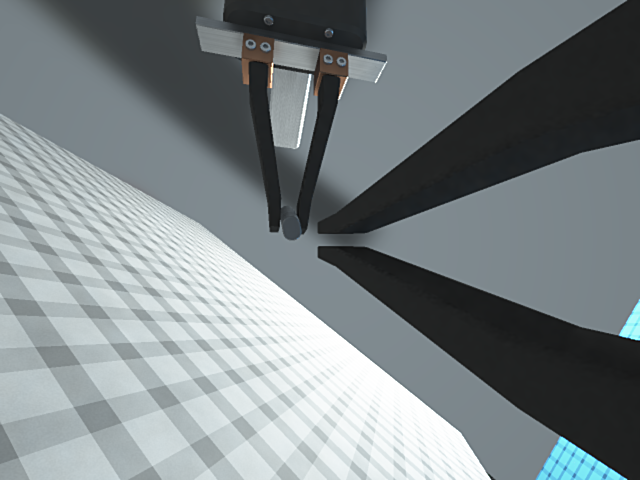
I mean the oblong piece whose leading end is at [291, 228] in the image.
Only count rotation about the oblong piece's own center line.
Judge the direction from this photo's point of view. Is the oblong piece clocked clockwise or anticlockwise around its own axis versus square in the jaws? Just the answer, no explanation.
anticlockwise

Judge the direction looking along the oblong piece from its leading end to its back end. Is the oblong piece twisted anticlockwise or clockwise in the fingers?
anticlockwise

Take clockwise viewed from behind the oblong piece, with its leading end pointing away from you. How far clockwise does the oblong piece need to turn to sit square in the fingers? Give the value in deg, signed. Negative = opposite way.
-15
